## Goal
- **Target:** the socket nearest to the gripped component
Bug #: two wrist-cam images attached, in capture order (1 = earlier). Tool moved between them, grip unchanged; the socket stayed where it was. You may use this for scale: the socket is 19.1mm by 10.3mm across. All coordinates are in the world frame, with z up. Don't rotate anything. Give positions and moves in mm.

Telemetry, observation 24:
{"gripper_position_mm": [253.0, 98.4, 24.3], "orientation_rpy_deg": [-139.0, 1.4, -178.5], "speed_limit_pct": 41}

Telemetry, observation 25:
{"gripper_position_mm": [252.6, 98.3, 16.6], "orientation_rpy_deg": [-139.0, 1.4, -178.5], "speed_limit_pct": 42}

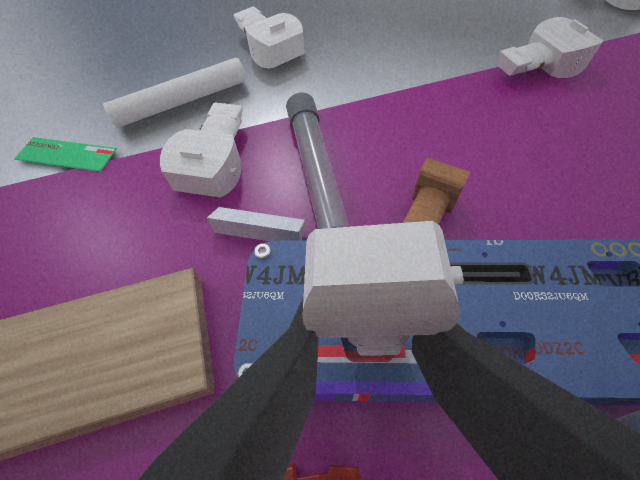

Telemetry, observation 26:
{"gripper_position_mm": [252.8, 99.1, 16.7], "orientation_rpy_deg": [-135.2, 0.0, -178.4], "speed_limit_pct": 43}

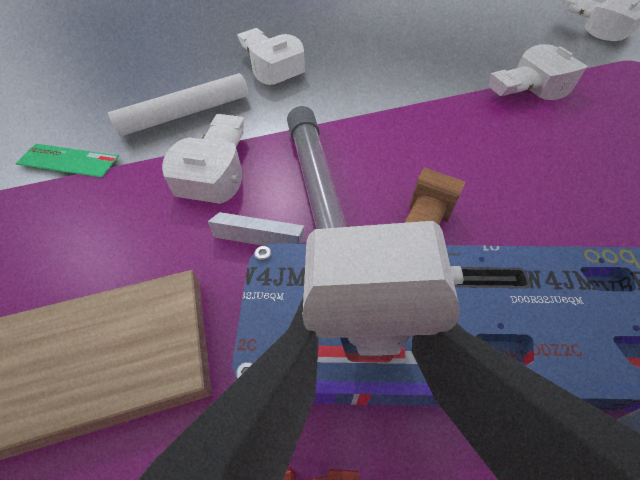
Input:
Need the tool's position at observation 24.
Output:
[253.0, 98.4, 24.3]
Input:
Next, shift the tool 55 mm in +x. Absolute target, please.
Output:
[307.8, 99.1, 16.7]
